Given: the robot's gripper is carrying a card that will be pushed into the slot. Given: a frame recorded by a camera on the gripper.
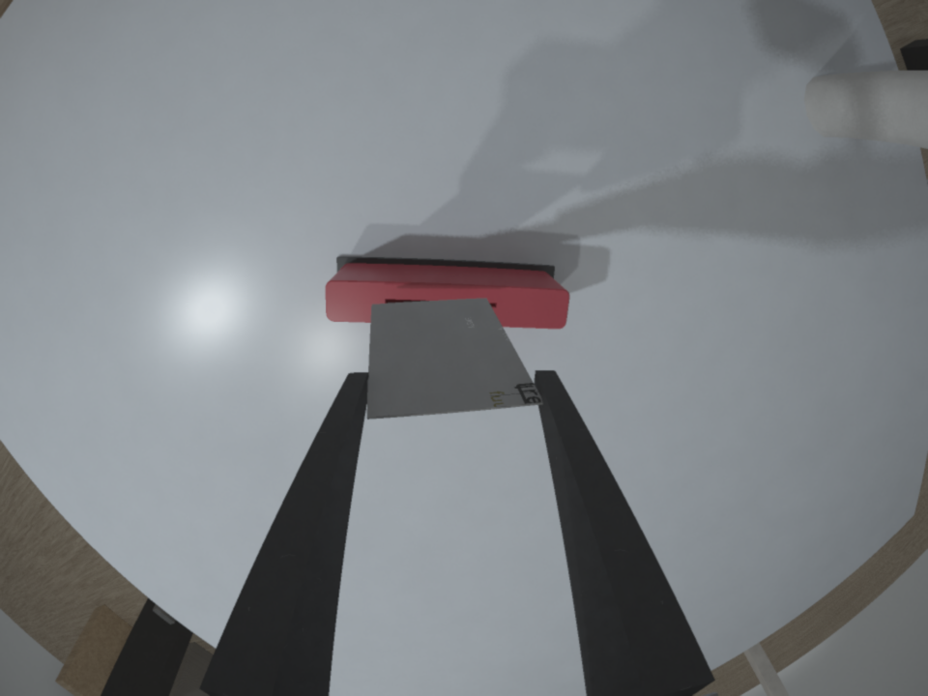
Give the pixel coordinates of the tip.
[429, 301]
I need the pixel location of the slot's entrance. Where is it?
[441, 303]
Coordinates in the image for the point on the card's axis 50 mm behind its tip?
[442, 353]
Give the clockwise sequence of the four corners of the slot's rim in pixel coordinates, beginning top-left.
[386, 299], [496, 303], [496, 307], [386, 303]
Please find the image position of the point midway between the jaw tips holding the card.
[451, 377]
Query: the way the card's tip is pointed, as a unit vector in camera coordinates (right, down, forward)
[-0.16, -0.46, 0.88]
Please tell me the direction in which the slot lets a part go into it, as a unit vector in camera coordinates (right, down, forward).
[-0.06, -0.35, 0.94]
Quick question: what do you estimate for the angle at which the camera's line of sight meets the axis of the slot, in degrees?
16°
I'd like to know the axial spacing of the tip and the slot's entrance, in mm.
12 mm
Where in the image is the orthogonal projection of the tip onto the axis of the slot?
[441, 309]
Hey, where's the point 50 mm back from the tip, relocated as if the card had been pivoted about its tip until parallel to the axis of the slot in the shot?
[429, 338]
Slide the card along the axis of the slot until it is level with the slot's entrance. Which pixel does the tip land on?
[429, 295]
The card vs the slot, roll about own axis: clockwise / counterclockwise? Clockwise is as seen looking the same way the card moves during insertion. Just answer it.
counterclockwise
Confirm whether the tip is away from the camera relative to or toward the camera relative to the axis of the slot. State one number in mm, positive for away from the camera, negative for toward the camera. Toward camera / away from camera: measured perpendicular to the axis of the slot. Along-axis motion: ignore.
-4
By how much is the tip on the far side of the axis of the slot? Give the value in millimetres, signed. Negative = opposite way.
-4
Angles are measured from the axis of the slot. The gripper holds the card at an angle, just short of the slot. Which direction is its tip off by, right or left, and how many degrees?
Left, 5 degrees
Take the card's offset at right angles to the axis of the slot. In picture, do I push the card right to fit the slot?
Yes
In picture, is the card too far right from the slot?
No
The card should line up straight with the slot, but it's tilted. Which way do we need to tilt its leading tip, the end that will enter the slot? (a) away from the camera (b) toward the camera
a
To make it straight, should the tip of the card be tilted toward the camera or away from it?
The tip should be tilted 7° away from the camera.
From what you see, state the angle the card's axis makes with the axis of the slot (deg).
9°
